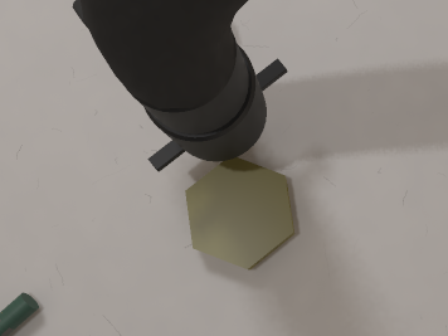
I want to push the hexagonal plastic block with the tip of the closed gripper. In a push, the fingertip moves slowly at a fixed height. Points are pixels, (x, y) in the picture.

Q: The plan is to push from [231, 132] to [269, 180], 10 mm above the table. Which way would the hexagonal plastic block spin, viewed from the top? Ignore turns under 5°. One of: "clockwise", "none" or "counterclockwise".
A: clockwise

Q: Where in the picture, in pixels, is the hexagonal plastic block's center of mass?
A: [240, 212]

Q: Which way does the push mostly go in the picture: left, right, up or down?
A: down
